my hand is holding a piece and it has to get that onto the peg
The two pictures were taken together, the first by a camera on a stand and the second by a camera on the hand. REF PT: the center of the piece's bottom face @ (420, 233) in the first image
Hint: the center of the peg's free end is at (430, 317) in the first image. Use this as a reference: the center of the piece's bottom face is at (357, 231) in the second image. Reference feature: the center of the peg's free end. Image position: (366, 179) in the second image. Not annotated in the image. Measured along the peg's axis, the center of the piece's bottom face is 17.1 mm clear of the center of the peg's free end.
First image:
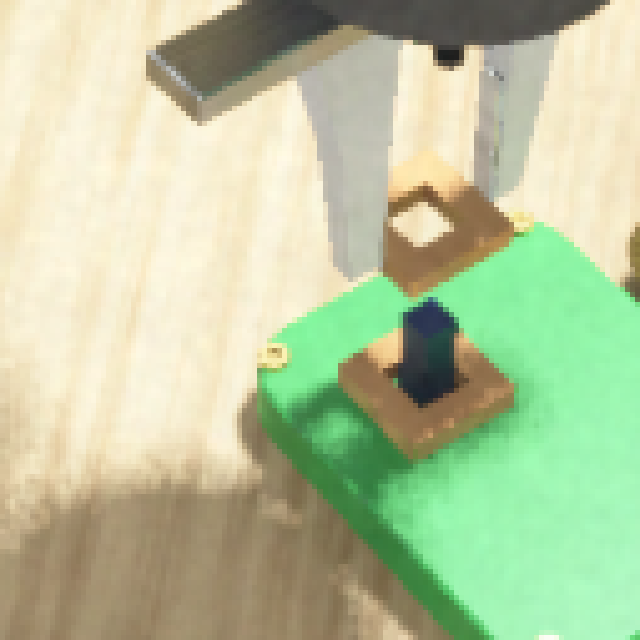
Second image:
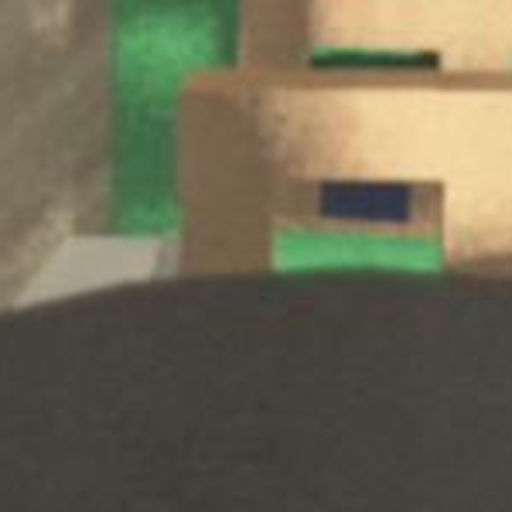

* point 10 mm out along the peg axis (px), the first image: (432, 276)
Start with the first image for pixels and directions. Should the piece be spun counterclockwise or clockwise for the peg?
Clockwise
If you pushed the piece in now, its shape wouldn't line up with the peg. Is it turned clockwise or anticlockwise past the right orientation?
It's turned anticlockwise past it.
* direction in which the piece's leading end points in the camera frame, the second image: [0.02, -0.35, 0.94]
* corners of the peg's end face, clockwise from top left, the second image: (322, 134), (414, 139), (409, 223), (319, 218)
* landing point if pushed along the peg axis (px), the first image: (416, 304)
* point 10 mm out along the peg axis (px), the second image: (360, 235)
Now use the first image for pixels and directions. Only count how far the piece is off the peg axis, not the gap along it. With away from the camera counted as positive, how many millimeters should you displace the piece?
-3 mm
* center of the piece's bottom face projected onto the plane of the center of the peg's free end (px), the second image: (366, 134)
